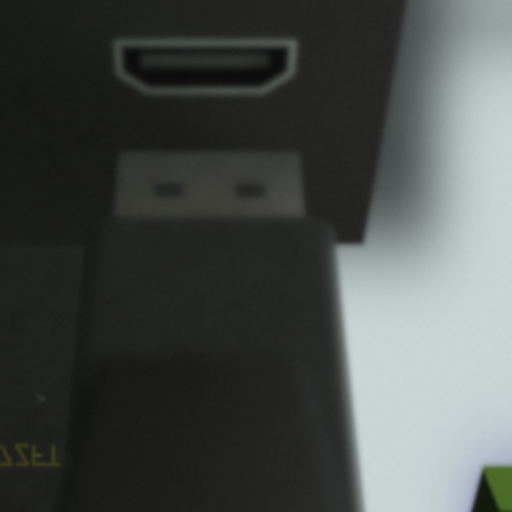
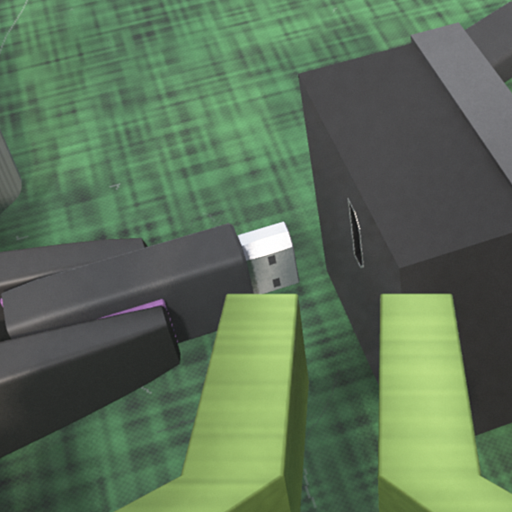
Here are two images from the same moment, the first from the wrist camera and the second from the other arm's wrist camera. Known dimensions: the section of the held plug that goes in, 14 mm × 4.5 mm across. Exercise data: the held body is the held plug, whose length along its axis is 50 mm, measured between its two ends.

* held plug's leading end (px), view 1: (208, 169)
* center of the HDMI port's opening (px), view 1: (205, 67)
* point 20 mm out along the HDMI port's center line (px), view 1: (206, 244)
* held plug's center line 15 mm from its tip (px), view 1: (210, 324)
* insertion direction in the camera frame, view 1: [0.00, -0.75, 0.66]
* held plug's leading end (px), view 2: (293, 256)
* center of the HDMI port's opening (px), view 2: (356, 237)
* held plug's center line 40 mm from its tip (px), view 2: (75, 322)
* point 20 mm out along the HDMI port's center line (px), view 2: (253, 269)
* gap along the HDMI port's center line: 12.3 mm
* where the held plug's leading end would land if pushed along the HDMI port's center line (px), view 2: (356, 236)
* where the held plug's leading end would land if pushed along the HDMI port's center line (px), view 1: (208, 67)
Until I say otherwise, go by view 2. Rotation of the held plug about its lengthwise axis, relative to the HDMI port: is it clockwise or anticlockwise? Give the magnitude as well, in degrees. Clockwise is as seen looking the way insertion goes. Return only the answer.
0°
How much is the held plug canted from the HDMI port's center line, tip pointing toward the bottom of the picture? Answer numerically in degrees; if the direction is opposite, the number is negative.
0
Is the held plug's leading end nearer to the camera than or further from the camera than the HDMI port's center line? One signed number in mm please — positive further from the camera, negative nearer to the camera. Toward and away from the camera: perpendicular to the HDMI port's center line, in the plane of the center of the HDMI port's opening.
-0.2
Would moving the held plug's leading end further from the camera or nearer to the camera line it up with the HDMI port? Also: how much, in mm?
further, 0.2 mm
